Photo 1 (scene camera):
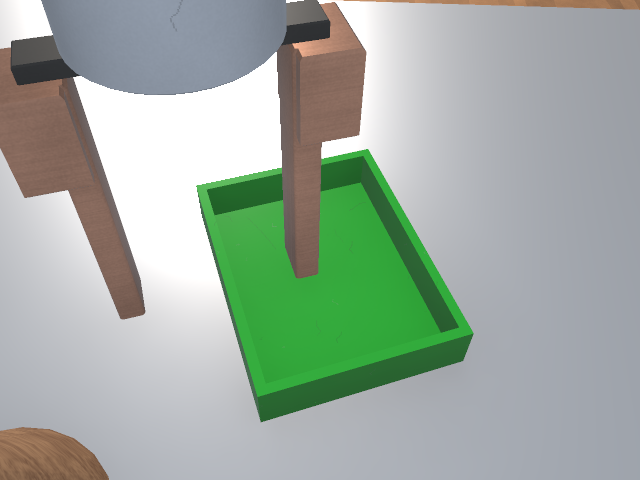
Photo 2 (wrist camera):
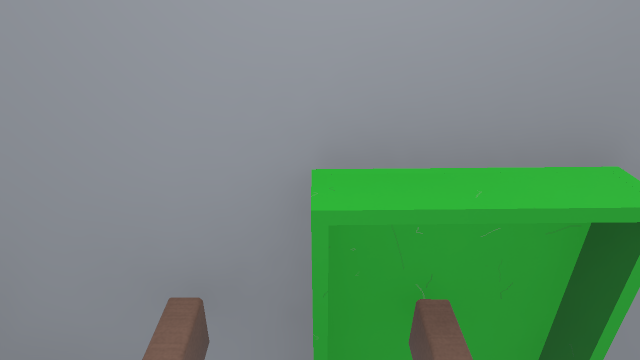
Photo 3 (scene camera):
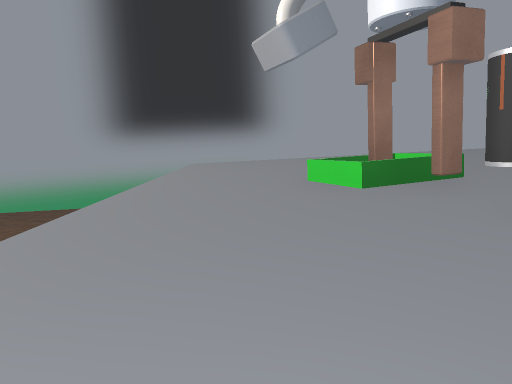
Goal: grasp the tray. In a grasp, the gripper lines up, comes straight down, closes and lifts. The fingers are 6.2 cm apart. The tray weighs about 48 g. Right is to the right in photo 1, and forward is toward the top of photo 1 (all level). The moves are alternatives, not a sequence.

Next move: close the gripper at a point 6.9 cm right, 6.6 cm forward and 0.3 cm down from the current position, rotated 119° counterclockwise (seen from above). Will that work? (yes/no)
no

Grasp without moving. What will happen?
It's held firmly, and lifts cleanly.
